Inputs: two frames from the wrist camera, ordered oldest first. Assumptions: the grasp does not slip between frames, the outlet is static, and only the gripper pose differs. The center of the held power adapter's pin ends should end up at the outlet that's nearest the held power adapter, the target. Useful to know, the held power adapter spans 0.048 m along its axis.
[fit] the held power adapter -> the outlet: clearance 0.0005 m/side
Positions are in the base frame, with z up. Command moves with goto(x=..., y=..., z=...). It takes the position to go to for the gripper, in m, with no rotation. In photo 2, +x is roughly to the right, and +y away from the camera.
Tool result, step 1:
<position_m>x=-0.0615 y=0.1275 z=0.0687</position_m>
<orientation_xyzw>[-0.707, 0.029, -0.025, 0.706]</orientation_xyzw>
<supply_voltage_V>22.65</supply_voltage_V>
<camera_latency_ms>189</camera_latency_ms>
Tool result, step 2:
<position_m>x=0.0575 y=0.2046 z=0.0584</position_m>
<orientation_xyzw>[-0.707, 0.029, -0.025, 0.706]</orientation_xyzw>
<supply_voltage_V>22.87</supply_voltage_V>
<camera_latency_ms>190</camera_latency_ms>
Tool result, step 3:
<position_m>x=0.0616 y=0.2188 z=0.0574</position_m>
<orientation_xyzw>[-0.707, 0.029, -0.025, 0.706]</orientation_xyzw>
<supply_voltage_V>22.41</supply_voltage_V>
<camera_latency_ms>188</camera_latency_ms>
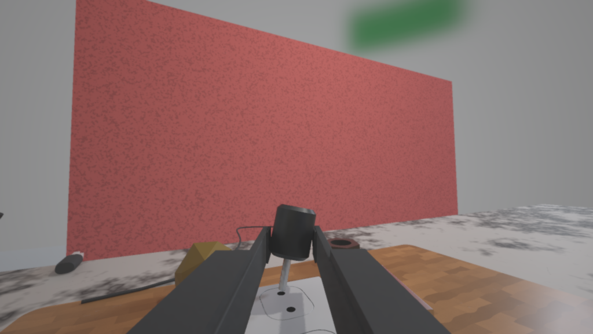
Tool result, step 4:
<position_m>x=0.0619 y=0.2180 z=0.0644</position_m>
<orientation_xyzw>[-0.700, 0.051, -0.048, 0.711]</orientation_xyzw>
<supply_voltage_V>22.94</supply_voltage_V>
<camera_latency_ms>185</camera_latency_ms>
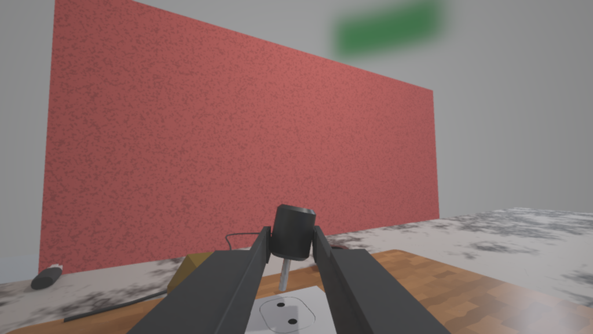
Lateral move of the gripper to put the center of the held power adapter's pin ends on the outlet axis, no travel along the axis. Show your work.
Now at x=0.0619 y=0.2180 z=0.0644
Move by x=0.0018 y=-0.0050 z=0.0000
x: 0.0619 + 0.0018 = 0.0637
y: 0.2180 - 0.0050 = 0.2130
z: 0.0644 + 0.0000 = 0.0644
Final answer: goto(x=0.0637, y=0.2130, z=0.0644)
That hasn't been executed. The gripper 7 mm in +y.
goto(x=0.0619, y=0.2250, z=0.0644)
